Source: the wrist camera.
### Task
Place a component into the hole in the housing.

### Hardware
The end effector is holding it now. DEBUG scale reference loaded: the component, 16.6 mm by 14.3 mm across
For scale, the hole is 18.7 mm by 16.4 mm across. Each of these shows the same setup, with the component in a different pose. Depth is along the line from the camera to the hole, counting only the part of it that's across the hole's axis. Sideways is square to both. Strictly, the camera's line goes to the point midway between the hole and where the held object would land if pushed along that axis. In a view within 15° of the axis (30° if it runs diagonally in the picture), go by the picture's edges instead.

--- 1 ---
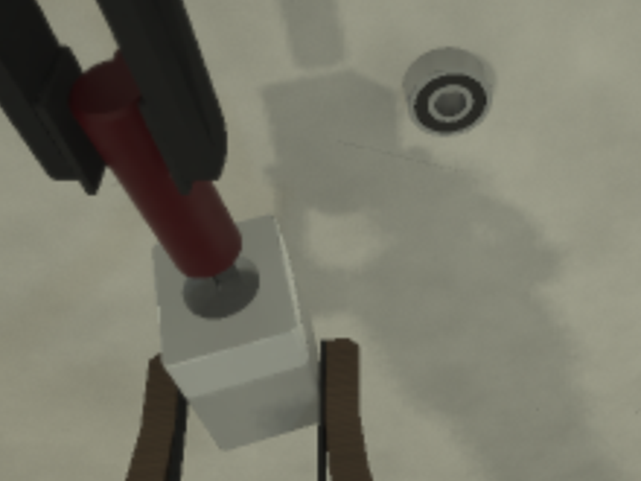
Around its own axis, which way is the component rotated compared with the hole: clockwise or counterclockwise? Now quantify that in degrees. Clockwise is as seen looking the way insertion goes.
18° clockwise
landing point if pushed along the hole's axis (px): (220, 274)

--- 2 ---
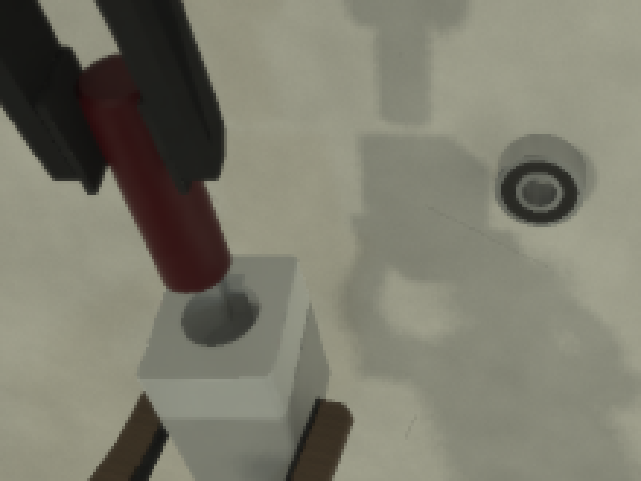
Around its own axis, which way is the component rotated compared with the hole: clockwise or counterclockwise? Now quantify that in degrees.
2° clockwise
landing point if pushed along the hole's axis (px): (208, 295)

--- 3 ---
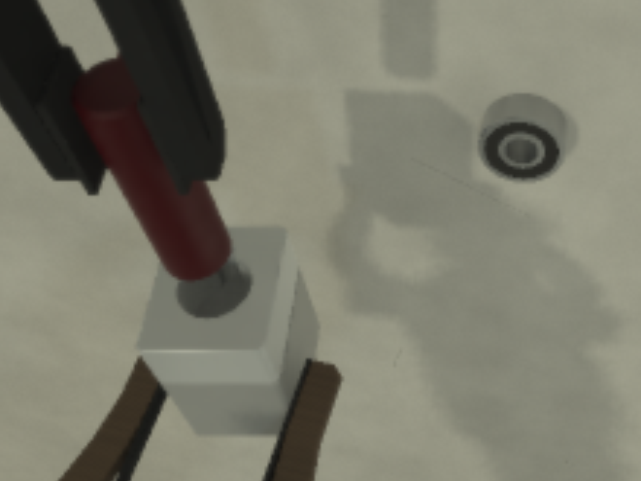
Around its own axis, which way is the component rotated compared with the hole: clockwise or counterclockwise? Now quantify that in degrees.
0°
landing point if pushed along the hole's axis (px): (214, 285)

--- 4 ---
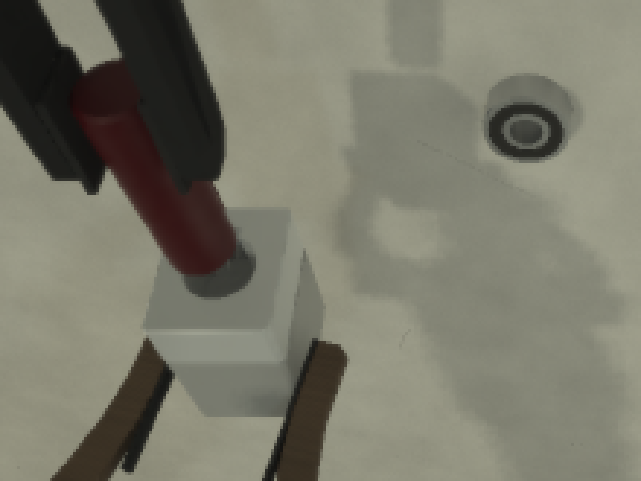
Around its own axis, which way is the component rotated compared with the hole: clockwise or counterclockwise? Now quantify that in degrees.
9° clockwise
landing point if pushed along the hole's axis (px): (217, 274)

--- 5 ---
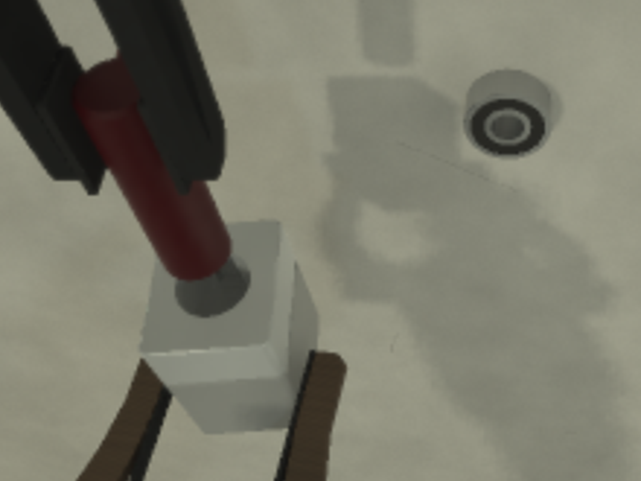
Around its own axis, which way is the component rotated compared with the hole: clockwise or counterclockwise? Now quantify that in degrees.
2° clockwise
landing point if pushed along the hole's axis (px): (213, 280)
